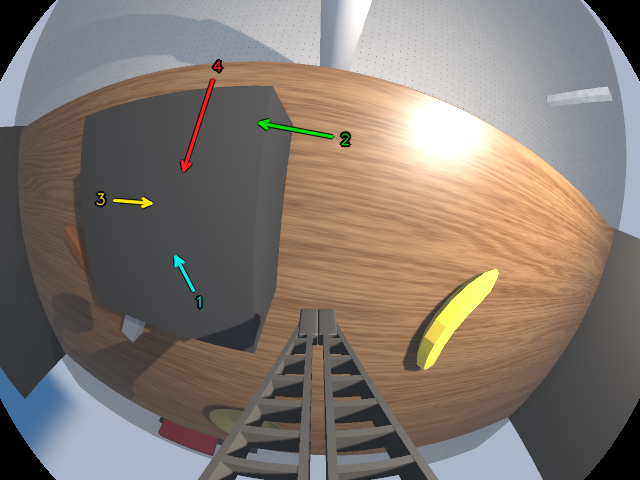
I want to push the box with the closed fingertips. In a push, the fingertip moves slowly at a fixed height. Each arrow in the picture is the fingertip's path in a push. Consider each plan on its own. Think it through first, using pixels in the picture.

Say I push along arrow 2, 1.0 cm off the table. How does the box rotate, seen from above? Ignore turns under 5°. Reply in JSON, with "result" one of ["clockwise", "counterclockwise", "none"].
Center of mass: (179, 212)
Path: (332, 136) to (259, 123)
Looking along the push, its line passes 8.7 cm right of the center of mass.
Pushing on the right turns it counterclockwise.
Answer: {"result": "counterclockwise"}

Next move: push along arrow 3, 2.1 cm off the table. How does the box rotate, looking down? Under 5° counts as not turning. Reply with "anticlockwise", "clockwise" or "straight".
Center of mass: (179, 212)
Path: (114, 200) to (150, 203)
Looking along the push, its line passes 0.1 cm right of the center of mass.
That leaves almost no lever to turn it.
Answer: straight
